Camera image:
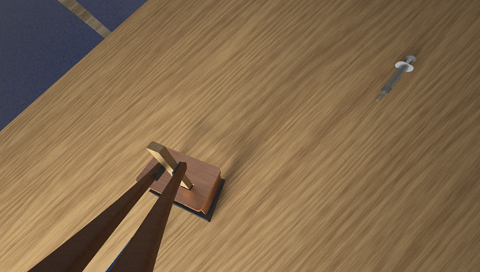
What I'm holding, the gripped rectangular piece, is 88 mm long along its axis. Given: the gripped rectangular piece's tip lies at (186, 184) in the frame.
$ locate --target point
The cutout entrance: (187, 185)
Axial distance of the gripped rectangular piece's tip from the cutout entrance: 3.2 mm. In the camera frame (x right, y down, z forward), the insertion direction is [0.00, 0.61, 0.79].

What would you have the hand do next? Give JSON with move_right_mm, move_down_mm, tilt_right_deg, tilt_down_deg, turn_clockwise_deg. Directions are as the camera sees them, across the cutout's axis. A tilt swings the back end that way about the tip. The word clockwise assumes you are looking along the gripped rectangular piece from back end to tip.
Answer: {"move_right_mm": 0.1, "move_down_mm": 0.0, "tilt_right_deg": 0, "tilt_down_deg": 0, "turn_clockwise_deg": 0}
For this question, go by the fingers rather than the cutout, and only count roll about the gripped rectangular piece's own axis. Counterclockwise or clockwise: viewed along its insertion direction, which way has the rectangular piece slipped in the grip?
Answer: It has slipped clockwise in the grip.
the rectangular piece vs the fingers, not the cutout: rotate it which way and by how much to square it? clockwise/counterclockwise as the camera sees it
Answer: counterclockwise, 23.4°
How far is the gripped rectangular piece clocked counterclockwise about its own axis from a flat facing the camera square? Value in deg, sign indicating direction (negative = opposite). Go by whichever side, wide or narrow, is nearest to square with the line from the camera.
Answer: 21.7
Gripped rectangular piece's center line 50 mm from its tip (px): (172, 167)
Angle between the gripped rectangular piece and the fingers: 55.6 degrees
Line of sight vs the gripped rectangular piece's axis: 26.0 degrees
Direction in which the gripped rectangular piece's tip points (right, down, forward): [0.00, 0.61, 0.79]
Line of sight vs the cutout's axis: 25.6 degrees
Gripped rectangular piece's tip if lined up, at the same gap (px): (186, 184)
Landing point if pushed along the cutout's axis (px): (187, 185)
